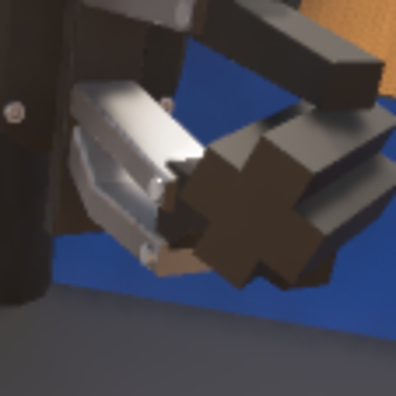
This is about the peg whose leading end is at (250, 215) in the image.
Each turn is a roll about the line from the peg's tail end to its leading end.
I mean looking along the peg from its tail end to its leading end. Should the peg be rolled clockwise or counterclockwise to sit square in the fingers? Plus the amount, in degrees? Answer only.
19.7° clockwise
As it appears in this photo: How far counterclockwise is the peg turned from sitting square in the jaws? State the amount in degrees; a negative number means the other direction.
-19.7
